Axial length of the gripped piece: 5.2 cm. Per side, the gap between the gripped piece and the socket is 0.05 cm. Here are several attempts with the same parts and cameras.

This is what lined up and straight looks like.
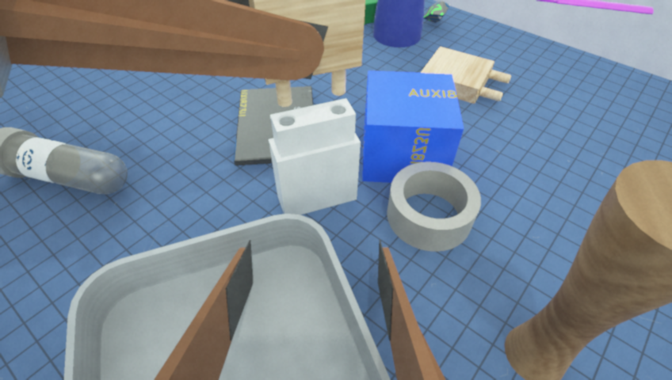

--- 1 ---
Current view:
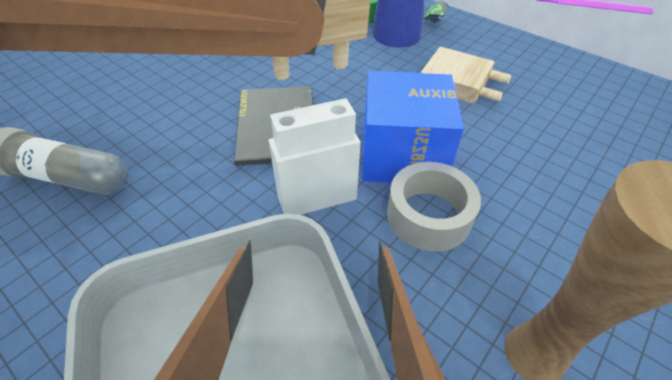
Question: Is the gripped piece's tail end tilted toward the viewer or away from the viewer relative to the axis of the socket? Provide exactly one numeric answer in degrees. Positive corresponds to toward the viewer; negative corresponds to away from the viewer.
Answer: 6
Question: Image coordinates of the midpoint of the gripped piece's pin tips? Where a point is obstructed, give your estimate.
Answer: x=311, y=70
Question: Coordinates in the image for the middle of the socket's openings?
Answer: x=313, y=114

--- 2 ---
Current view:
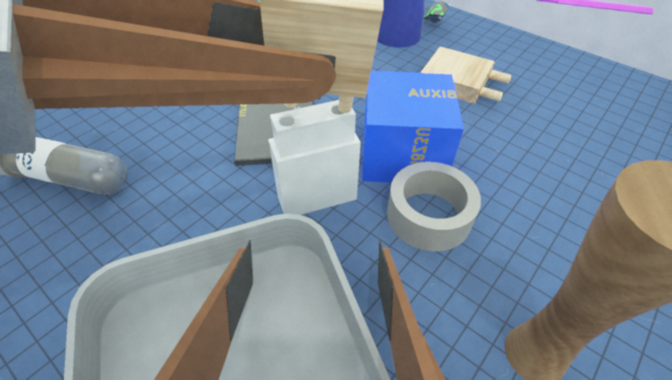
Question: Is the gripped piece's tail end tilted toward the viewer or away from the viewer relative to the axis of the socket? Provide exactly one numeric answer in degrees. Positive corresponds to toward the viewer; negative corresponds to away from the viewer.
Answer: 13
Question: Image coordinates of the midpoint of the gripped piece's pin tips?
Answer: x=317, y=106
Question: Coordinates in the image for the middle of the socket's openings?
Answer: x=313, y=114

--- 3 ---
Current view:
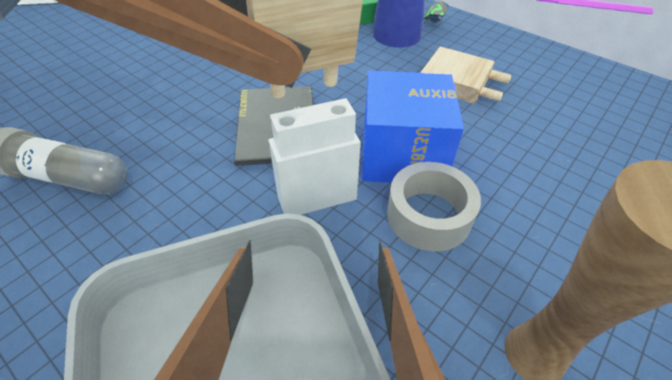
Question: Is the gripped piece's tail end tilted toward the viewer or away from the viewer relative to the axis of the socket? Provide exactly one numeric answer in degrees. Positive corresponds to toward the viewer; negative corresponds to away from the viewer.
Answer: 10
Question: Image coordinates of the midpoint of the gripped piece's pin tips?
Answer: x=304, y=88
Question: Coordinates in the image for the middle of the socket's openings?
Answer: x=313, y=114

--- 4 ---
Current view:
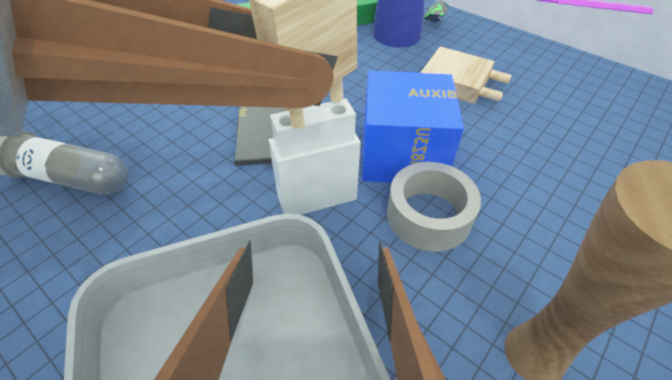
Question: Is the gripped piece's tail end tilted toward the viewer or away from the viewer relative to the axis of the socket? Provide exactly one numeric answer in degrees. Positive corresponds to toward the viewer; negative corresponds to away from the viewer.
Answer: 1
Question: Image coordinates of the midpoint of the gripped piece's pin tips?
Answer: x=318, y=111
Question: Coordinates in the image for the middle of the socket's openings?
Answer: x=313, y=114

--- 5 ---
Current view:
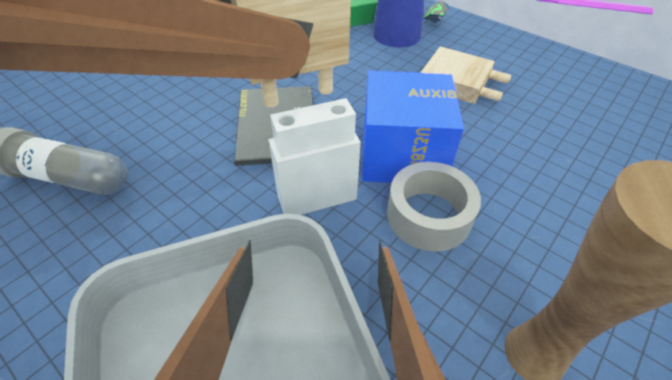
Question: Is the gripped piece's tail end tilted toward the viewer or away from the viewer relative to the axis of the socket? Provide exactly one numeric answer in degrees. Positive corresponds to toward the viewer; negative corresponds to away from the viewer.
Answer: 0
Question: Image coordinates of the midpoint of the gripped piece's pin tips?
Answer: x=299, y=97
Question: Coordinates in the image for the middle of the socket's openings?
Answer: x=313, y=114

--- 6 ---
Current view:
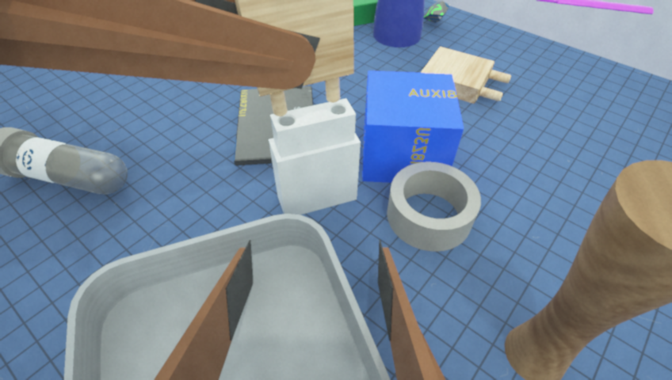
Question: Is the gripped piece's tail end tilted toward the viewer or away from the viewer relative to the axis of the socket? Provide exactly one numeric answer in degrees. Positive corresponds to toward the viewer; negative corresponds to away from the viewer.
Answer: 1
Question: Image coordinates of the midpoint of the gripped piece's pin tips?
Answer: x=307, y=106
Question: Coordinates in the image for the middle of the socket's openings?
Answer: x=313, y=114

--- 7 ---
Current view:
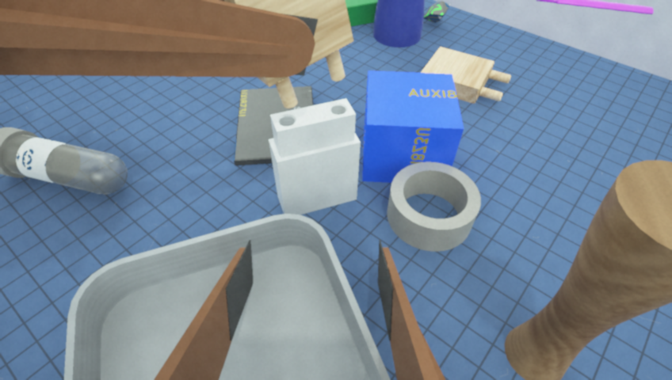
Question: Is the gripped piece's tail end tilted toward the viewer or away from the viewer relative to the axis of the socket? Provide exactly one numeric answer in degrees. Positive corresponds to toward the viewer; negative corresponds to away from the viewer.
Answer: -4
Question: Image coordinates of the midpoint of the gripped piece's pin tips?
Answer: x=315, y=91
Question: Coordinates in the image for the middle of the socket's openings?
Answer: x=313, y=114
